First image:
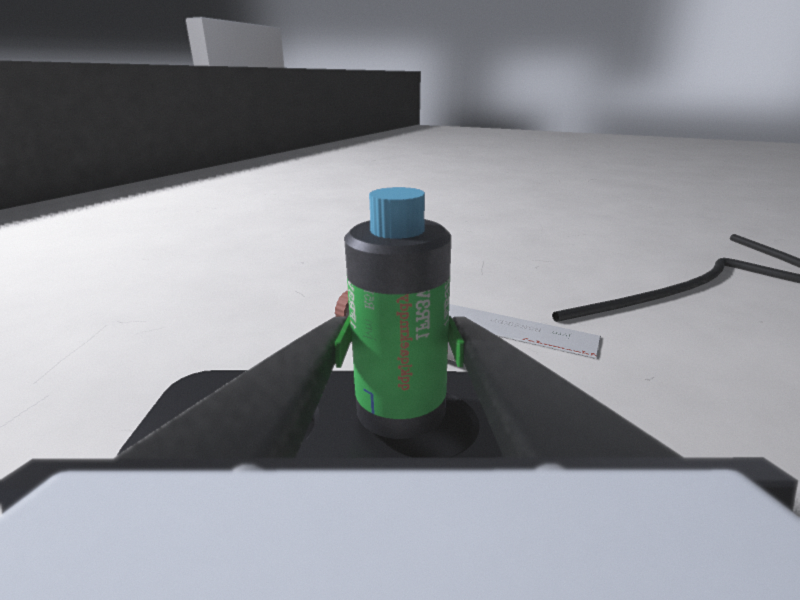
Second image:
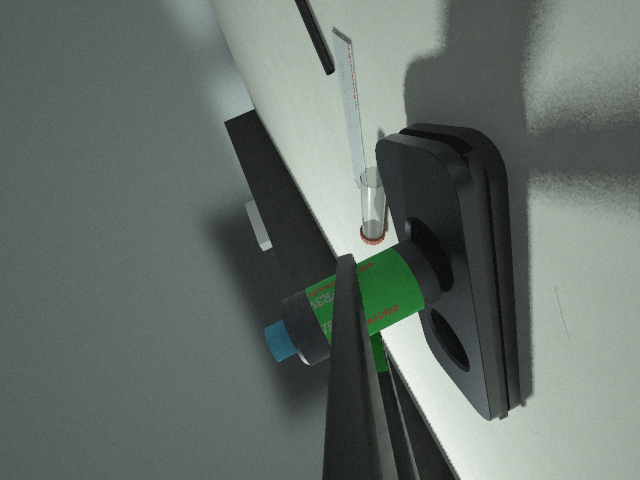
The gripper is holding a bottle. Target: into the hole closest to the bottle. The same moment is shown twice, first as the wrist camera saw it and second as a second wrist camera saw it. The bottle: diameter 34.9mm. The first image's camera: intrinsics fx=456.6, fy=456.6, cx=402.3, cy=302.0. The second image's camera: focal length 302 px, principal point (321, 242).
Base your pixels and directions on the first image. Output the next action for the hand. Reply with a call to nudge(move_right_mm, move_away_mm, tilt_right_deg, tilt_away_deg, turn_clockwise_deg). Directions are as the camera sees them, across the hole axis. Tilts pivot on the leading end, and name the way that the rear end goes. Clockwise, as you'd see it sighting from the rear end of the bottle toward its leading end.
nudge(10.4, -3.2, 1, 0, 0)
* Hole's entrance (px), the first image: (427, 421)
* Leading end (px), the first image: (401, 411)
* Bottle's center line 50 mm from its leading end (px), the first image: (399, 297)
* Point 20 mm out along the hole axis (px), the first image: (428, 379)
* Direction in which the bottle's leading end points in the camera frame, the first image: [0.01, 0.90, 0.44]
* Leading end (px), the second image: (423, 268)
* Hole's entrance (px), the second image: (427, 254)
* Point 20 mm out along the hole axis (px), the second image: (390, 271)
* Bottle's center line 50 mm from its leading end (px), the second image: (337, 312)
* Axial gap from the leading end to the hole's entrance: 2.0 mm
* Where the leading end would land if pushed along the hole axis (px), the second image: (426, 266)
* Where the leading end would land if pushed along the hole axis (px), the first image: (401, 415)
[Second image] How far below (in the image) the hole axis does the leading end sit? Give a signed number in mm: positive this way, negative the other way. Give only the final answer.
5.6
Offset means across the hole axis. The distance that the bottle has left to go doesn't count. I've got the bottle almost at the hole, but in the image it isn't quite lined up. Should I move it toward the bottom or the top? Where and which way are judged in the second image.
top
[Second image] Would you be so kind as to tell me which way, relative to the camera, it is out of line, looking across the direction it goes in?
Away from the camera
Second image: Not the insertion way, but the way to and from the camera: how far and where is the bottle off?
9.3 mm too far from the camera
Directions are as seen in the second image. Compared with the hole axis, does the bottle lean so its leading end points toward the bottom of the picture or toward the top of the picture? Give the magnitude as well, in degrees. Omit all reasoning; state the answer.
Up, 1°
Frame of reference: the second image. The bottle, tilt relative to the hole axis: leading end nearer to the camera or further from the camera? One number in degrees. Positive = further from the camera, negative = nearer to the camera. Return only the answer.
-1
